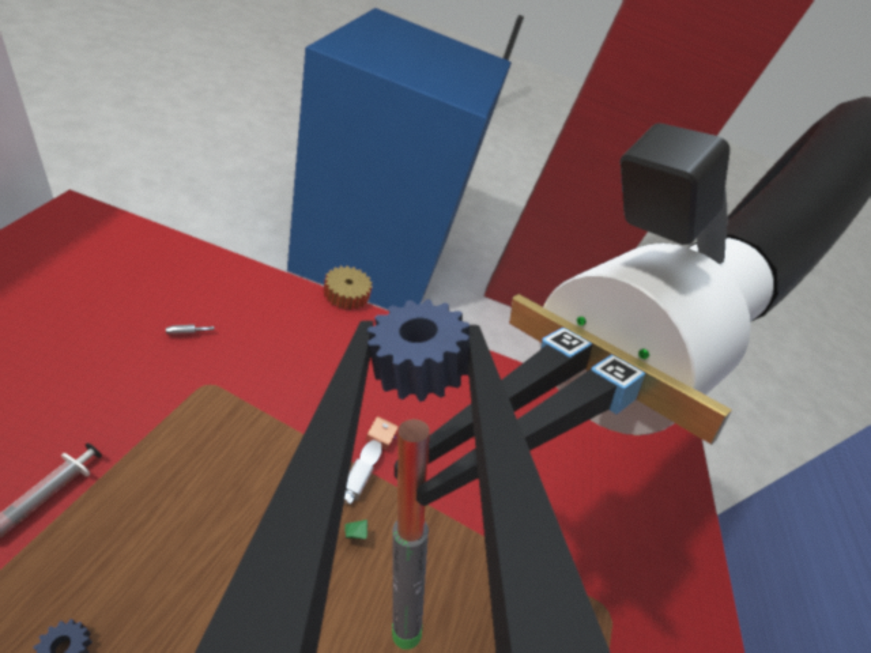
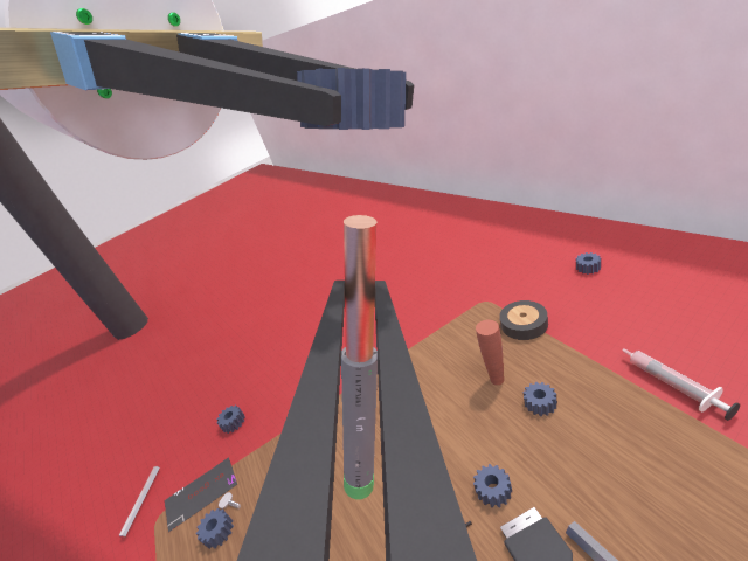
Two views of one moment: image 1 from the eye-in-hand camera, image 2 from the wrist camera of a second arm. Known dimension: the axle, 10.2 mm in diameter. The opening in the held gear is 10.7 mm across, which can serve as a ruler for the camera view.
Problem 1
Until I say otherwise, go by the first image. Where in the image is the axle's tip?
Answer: [413, 430]
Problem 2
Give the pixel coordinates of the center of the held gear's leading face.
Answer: [421, 365]
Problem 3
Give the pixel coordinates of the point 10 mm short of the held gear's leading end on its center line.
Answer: [419, 339]
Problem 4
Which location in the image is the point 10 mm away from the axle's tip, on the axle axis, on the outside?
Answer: [414, 407]
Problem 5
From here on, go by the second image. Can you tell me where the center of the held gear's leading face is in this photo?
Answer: [352, 126]
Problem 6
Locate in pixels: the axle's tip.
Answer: [360, 221]
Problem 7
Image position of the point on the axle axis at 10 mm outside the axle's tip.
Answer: [360, 190]
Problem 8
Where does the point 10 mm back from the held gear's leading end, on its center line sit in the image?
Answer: [352, 86]
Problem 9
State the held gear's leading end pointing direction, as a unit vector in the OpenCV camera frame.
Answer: [0.00, 0.92, 0.39]
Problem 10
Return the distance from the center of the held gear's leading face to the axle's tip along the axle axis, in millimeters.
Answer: 28.0
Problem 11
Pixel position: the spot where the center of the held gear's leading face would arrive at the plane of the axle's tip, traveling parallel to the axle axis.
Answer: [353, 222]
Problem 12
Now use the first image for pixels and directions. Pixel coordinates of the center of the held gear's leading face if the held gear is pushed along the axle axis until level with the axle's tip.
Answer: [419, 433]
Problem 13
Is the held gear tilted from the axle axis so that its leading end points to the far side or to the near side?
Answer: far side
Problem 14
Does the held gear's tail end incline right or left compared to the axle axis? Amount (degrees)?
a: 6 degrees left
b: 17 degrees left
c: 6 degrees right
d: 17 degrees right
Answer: a
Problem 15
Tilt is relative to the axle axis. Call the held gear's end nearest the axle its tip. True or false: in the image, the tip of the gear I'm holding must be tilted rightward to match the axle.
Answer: False
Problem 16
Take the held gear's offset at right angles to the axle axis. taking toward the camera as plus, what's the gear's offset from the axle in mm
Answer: +1.4 mm
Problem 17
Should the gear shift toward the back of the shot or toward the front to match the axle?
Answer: Toward the back
